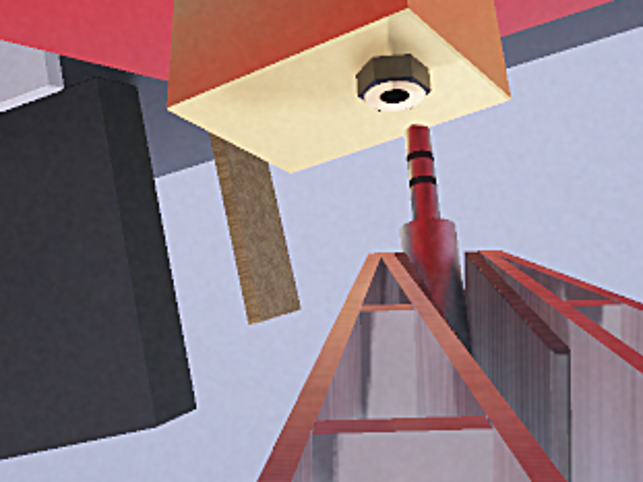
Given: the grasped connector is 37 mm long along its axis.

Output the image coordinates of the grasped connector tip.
[416, 127]
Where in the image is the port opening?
[394, 96]
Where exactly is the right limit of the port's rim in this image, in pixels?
[409, 94]
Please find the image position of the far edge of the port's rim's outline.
[395, 103]
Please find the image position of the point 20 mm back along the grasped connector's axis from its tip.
[432, 275]
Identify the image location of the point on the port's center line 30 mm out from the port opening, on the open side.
[415, 313]
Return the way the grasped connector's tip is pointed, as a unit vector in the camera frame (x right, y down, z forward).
[-0.03, -0.84, 0.55]
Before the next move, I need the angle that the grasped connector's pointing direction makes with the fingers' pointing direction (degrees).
57 degrees
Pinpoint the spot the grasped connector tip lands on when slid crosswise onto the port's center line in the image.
[398, 135]
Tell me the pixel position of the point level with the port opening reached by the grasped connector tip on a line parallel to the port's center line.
[412, 87]
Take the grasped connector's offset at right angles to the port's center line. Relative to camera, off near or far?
Near
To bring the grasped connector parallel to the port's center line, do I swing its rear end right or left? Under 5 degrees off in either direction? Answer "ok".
ok
